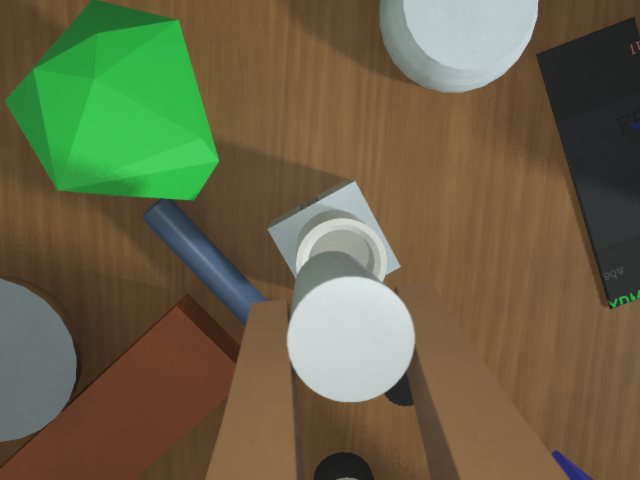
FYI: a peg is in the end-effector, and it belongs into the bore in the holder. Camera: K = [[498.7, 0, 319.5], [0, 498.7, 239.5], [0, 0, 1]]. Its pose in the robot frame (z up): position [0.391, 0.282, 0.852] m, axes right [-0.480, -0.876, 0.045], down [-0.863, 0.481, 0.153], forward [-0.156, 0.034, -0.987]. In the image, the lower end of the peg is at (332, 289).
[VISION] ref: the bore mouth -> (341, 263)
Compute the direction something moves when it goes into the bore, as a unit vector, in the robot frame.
[0.00, 0.00, -1.00]
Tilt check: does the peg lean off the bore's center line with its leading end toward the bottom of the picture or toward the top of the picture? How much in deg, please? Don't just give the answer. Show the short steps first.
Leading end at (332, 289)
30 mm back along its center line: (342, 314)
If it were straight, that would be at (344, 329)
The difference has a component of 14.9 px toward the top of the picture
At about 5.2 px/mm, that's 14.9 / 5.2 = 2.9 mm
Its tail end leans asin(2.9 / 30) = 6° that way, so its leading end points toward the bottom of the picture
Answer: 6° down
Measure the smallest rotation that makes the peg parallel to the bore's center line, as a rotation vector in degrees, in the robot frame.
[-2, -5, 0]
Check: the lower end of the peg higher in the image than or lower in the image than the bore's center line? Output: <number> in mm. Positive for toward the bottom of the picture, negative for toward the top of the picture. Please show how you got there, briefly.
Leading end at (332, 289), bore at (341, 263)
Gap along the axis ≈ 26.5 mm
Pushed straight in, it lands at (326, 266)
Its miss has a component of 3.1 px toward the bottom of the picture
Scale that way ≈ 3.3 px/mm
Offset = 3.1 / 3.3 = 0.9 mm
Answer: 0.9
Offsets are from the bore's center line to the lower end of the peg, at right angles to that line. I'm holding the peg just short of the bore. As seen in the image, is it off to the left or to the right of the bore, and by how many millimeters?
To the left, 4.5 mm
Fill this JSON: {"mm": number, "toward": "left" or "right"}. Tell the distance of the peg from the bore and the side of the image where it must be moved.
{"mm": 4.5, "toward": "right"}
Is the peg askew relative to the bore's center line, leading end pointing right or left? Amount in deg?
1° right
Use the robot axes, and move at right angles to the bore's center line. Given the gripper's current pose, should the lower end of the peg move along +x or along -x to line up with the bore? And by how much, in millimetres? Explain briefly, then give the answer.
Move right ≈ 4.5 mm, along [-0.48, -0.88, 0.00]
Move toward the bottom of the picture ≈ -0.9 mm, along [-0.88, 0.48, 0.00]
x: 4.5 × -0.48 + -0.9 × -0.88 = -1.4 mm
Answer: 1.4 mm -x
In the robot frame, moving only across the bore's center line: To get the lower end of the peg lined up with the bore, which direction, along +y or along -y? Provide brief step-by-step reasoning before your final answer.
Move right ≈ 4.5 mm, along [-0.48, -0.88, 0.00]
Move toward the bottom of the picture ≈ -0.9 mm, along [-0.88, 0.48, 0.00]
y: 4.5 × -0.88 + -0.9 × 0.48 = -4.4 mm
Answer: -y
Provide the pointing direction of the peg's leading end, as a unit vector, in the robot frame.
[-0.09, 0.03, -1.00]
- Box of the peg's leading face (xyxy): [294, 250, 371, 327]
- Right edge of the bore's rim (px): (375, 263)
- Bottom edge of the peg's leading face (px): (332, 327)
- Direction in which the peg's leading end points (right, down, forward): [-0.03, -0.06, 1.00]
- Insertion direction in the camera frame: [-0.05, -0.15, 0.99]
